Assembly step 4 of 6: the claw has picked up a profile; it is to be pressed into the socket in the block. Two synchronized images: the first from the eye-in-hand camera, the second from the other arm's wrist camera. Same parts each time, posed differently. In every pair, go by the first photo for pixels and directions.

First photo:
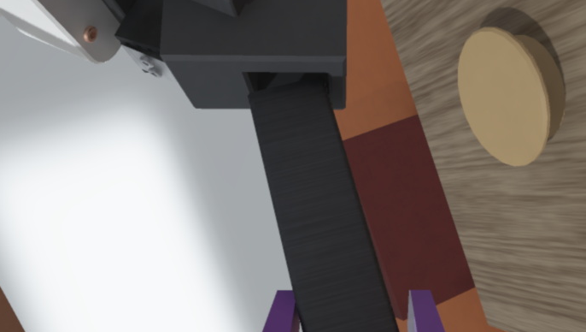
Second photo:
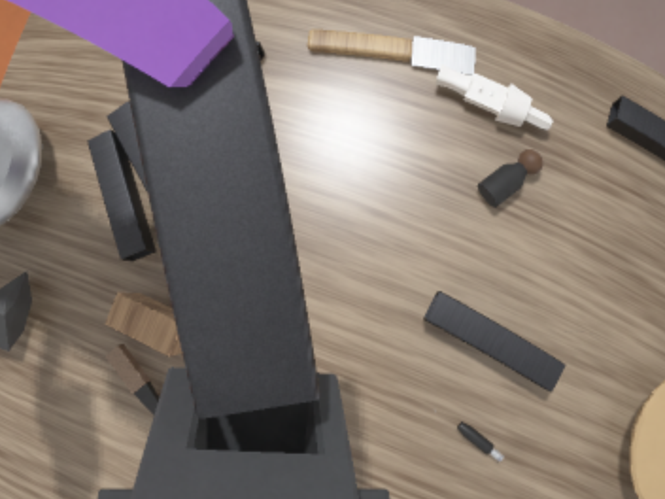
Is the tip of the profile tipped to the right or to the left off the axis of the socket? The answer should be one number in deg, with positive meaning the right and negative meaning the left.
-13.5
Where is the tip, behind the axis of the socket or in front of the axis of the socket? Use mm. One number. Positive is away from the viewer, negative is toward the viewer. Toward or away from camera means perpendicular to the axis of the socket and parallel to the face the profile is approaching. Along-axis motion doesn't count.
+0.2
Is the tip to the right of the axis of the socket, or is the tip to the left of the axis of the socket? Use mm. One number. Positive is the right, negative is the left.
0.0
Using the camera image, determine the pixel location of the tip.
(290, 106)

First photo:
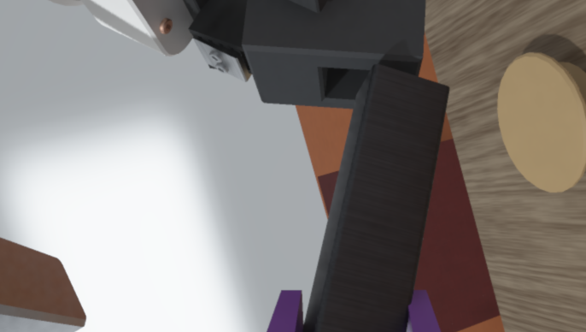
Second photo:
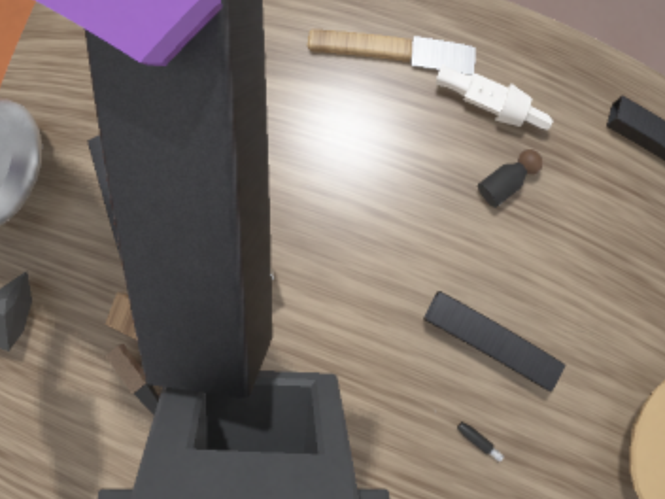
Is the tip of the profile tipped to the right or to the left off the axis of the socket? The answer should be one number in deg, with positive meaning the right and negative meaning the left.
+7.7
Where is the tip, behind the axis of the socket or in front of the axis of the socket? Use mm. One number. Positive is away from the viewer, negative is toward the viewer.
-8.9
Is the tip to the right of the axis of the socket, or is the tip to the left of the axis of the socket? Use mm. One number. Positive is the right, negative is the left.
+10.8
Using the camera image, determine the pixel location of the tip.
(401, 92)

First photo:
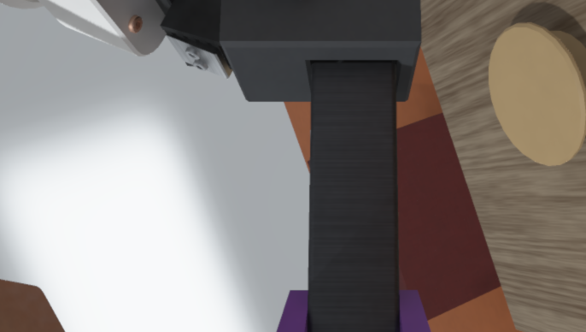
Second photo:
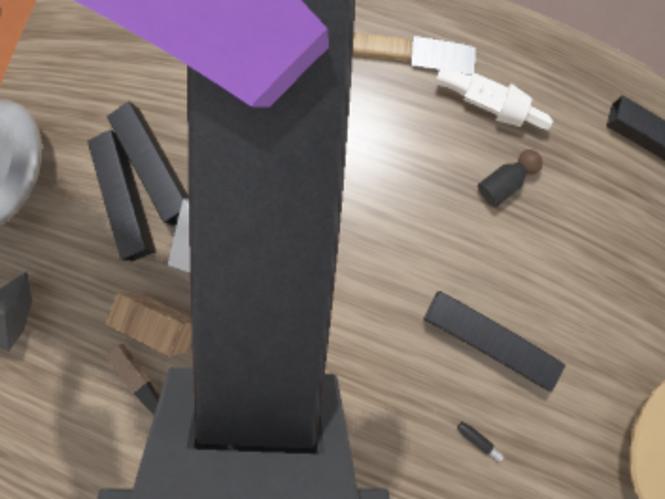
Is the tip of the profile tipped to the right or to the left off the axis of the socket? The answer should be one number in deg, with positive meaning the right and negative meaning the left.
0.0
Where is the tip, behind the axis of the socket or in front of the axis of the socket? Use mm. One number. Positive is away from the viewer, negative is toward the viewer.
0.0
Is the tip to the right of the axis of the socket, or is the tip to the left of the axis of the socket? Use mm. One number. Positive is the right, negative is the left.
0.0
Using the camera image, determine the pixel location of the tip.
(353, 80)

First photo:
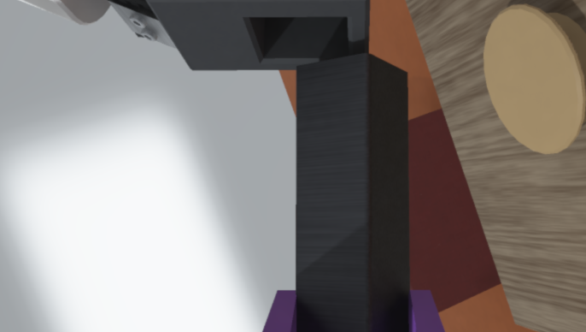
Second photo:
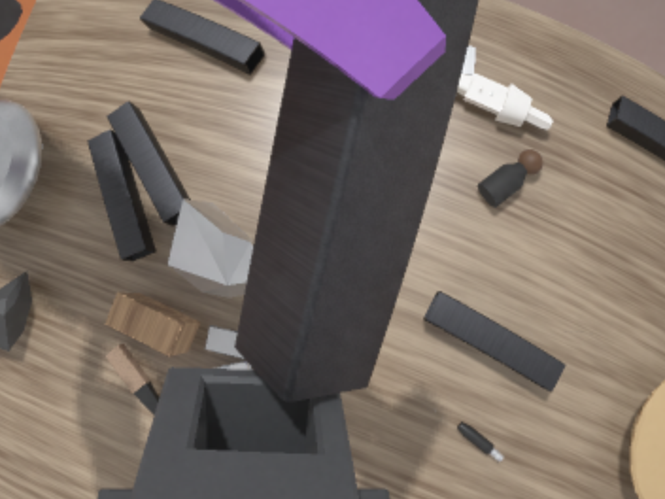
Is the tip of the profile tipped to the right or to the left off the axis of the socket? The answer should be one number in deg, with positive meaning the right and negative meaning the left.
-0.6
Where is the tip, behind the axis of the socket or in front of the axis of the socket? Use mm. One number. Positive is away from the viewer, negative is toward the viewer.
+7.5
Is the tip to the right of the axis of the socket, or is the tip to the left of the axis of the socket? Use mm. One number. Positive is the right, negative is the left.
+11.7
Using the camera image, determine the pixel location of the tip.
(353, 70)
